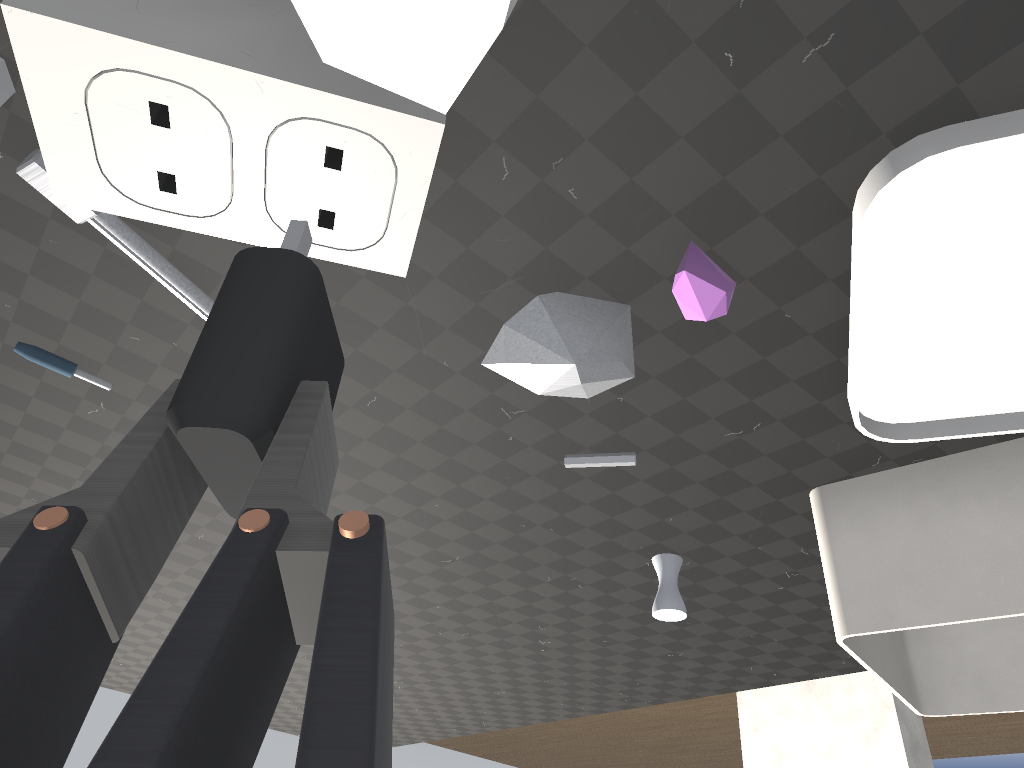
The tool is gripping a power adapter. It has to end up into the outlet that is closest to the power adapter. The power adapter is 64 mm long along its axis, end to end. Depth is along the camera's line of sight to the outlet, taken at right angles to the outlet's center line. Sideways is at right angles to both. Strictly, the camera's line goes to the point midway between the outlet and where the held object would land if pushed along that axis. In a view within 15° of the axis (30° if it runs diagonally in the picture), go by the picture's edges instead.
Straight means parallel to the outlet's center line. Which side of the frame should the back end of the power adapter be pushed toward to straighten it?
Right
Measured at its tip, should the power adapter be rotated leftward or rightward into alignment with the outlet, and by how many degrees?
Leftward, 3°
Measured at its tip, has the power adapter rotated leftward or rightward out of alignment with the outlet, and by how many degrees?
Rightward, 3°
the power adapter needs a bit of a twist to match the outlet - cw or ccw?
cw
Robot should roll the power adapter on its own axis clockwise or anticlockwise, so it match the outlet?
clockwise
